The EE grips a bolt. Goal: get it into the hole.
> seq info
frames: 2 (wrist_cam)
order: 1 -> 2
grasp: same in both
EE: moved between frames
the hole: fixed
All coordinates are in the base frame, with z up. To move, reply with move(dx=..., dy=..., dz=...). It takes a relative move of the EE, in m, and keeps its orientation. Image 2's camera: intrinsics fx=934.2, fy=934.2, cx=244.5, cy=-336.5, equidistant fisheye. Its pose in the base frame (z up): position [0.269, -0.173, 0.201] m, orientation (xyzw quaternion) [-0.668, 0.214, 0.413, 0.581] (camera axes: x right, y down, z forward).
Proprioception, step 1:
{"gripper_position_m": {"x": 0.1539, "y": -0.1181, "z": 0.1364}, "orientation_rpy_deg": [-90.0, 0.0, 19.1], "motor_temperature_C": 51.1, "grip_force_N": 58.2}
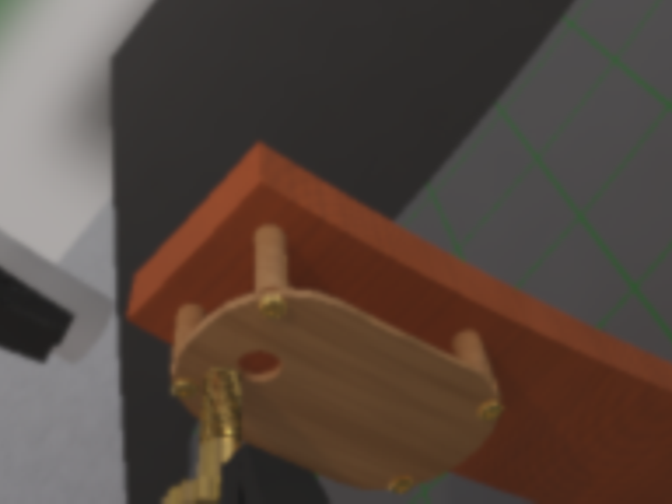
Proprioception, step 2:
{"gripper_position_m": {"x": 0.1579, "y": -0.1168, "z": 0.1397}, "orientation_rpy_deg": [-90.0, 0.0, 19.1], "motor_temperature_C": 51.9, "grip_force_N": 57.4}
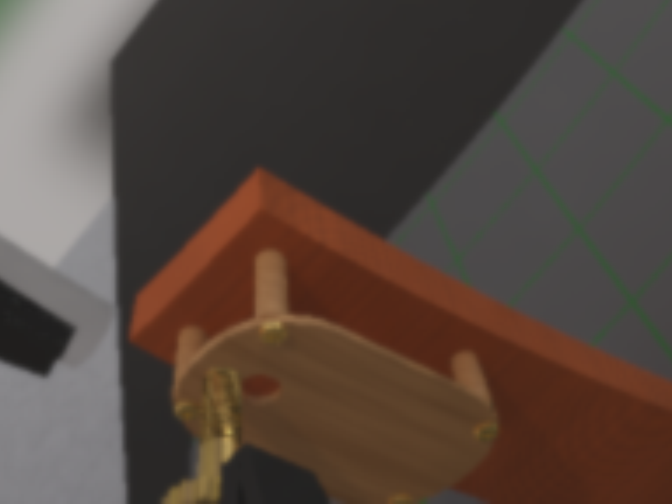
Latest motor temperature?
51.9 C
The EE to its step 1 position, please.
move(dx=-0.0040, dy=-0.0013, dz=-0.0033)
